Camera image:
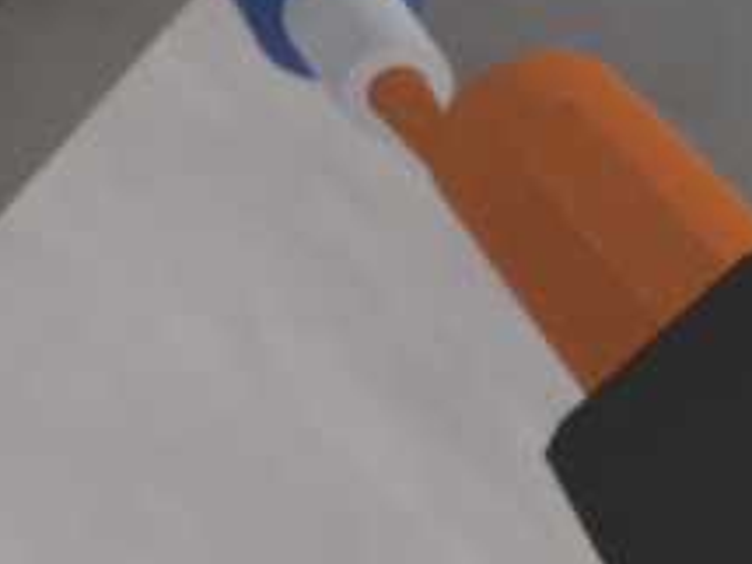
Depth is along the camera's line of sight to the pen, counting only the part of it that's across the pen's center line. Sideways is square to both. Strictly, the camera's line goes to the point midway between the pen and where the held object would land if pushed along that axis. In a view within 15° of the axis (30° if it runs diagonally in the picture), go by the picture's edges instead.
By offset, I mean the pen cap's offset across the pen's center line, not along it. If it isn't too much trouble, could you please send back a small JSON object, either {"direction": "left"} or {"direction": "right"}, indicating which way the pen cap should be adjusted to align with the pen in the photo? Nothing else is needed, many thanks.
{"direction": "left"}

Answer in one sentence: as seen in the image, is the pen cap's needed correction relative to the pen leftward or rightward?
Its needed correction is leftward.

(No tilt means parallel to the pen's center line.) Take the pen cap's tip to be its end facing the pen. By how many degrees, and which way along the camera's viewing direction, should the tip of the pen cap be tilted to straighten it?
4.4° away from the camera

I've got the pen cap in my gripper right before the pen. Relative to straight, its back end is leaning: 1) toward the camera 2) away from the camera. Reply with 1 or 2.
2
